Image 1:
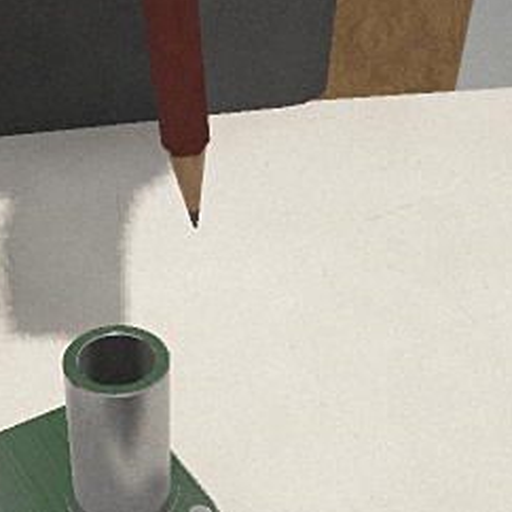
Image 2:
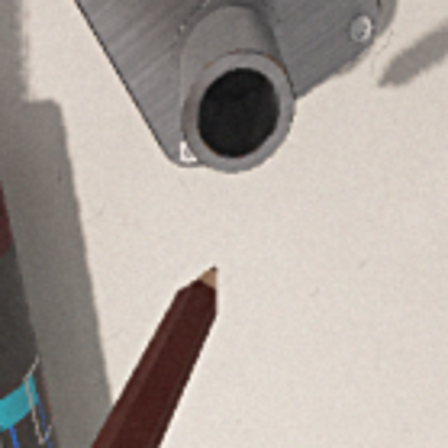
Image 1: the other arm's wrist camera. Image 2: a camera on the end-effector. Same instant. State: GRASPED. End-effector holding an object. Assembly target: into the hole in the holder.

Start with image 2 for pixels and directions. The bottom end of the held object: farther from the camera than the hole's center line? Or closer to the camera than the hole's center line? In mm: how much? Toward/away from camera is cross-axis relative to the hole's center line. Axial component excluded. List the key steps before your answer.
Image 2: leading end at x=214, y=267, hole at x=238, y=115
Image 1: leading end at x=195, y=226, hole at x=116, y=358
Let g be the gap along the axis, d the offset away from image 2's camera, and s the offset to the right in image 2
s ≈ -7.7 mm
In image 2 it looks 21.8 mm out along the axis: 0.27 g + 0.96 d + 0.07 s = 21.8
In image 1 it looks 21.5 mm out along the axis: 0.75 g + 0.07 d + 0.65 s = 21.5
Solving: g = 34.1 mm, d = 13.7 mm
Final answer: 13.7 mm farther
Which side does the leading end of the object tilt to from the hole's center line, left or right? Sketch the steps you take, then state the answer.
Leading end at x=214, y=267
50 mm back along its center line: x=158, y=382
If it were straight, that would be at x=228, y=418
The difference has a component of 63.2 px left
At about 7.42 px/mm, that's 63.2 / 7.42 = 8.5 mm
Its rear end leans asin(8.5 / 50) = 10° that way, so its leading end points right
Final answer: right
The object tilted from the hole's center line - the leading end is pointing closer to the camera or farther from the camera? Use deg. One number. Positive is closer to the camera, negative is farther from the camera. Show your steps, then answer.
Leading end at x=214, y=267
50 mm back along its center line: x=158, y=382
If it were straight, that would be at x=228, y=418
The difference has a component of 44.6 px closer to the camera
At about 6.45 px/mm, that's 44.6 / 6.45 = 6.9 mm
Its rear end leans asin(6.9 / 50) = 8° that way, so its leading end points farther from the camera
Final answer: -8
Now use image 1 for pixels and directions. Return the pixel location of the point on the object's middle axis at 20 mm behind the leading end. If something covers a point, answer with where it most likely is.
x=184, y=132
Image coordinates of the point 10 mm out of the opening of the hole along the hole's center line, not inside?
x=114, y=318
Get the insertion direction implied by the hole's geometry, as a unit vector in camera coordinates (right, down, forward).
[-0.01, 0.80, 0.60]
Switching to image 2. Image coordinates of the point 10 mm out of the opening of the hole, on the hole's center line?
x=241, y=131
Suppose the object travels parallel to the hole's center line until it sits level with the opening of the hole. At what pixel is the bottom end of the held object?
x=208, y=197
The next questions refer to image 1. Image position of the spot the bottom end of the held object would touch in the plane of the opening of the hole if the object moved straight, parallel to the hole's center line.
x=192, y=375
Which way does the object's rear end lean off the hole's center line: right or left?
left
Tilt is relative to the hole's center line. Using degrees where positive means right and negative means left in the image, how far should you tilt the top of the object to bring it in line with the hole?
6°
